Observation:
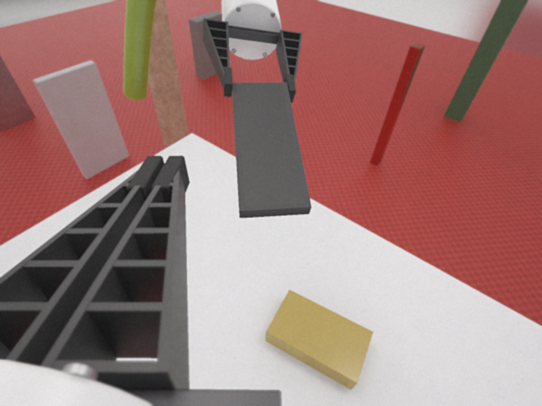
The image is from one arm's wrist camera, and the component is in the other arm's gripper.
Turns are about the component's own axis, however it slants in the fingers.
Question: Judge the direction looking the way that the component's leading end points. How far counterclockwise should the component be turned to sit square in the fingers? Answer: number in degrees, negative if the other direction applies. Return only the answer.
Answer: 8.1
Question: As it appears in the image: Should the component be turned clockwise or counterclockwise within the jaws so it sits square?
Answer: clockwise
